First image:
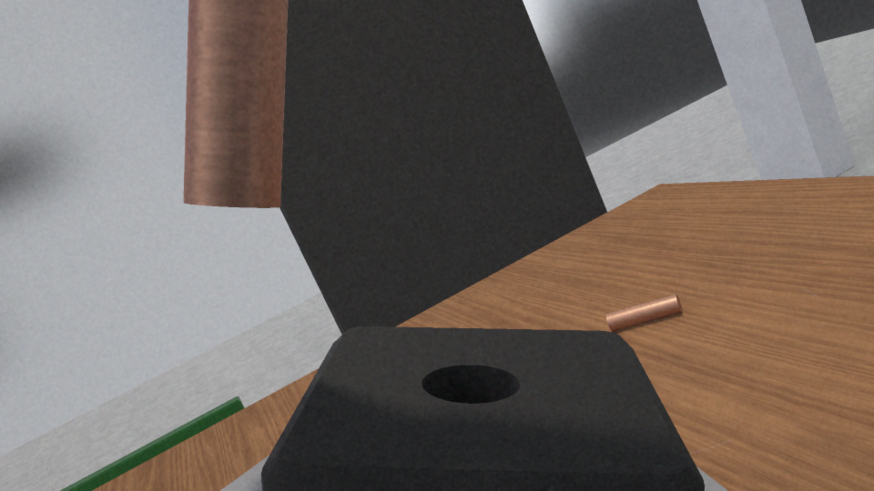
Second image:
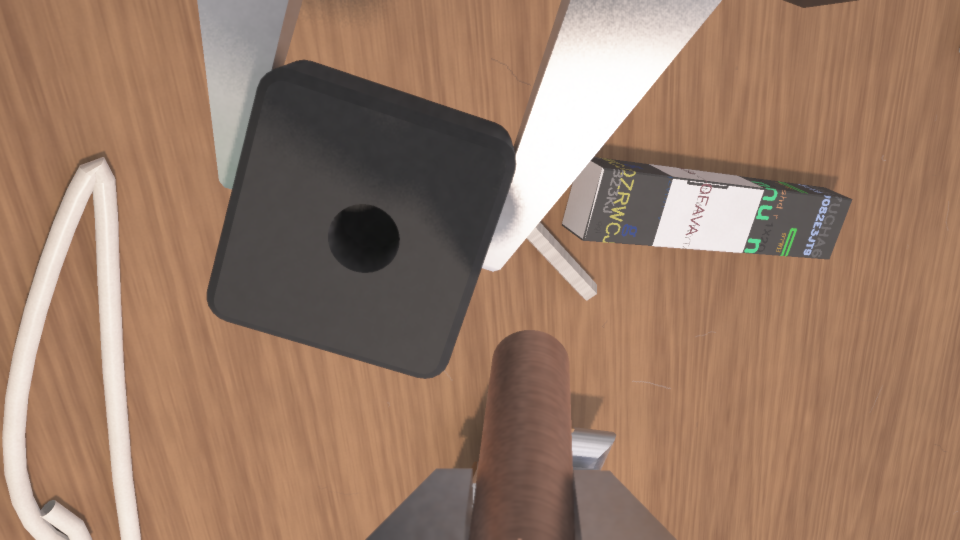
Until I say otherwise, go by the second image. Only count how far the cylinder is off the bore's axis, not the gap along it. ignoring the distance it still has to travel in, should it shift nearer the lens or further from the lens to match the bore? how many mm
nearer the lens, 9.8 mm
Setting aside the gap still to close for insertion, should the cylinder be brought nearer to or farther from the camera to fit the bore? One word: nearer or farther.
nearer
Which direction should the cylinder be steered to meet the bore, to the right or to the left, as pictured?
It should be steered to the left.
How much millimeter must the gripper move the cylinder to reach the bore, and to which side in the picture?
27.0 mm to the left
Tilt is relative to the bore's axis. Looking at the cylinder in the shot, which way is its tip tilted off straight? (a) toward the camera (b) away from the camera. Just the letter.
a
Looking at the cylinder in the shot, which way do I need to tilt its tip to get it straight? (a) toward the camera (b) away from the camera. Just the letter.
b
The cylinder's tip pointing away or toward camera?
toward
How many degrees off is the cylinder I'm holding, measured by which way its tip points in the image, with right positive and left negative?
4.2°
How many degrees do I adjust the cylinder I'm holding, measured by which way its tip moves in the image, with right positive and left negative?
-4.2°
